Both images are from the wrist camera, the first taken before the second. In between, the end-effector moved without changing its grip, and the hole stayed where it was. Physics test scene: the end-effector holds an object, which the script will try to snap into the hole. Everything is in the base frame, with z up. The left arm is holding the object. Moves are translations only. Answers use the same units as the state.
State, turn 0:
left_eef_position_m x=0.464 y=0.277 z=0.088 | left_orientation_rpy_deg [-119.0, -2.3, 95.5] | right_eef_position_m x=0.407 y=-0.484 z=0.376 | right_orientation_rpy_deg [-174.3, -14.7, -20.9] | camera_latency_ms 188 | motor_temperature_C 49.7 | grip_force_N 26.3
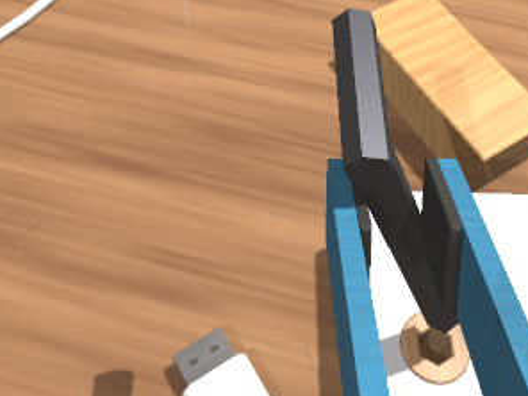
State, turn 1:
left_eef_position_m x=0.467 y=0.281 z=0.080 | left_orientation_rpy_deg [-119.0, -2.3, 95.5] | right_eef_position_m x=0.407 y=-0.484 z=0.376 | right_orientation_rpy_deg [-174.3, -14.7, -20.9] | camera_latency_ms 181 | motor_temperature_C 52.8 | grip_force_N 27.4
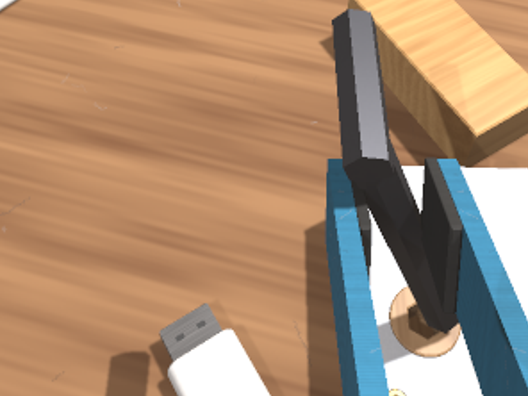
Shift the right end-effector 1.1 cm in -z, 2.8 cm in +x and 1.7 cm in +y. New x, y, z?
x=0.435 y=-0.467 z=0.365
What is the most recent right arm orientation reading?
[-174.3, -14.7, -20.9]
